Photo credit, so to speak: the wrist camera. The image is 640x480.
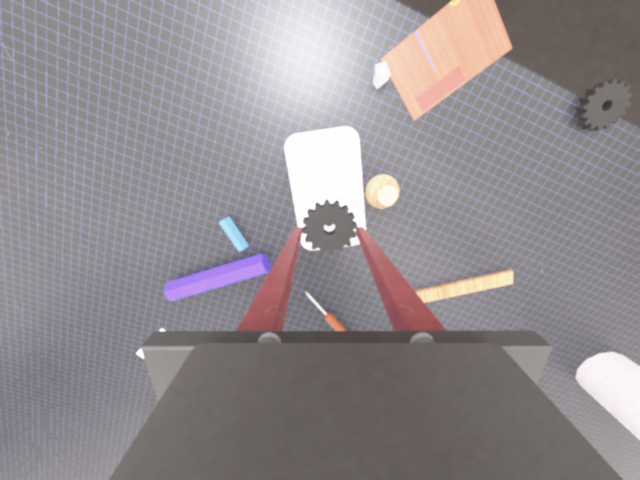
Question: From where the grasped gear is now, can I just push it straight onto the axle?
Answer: Yes. It's lined up and straight, so slide it straight on.
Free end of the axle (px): (328, 221)
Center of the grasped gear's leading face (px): (329, 225)
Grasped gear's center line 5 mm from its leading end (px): (329, 227)
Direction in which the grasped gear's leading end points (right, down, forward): [0.00, -0.35, 0.94]
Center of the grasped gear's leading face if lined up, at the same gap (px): (329, 225)
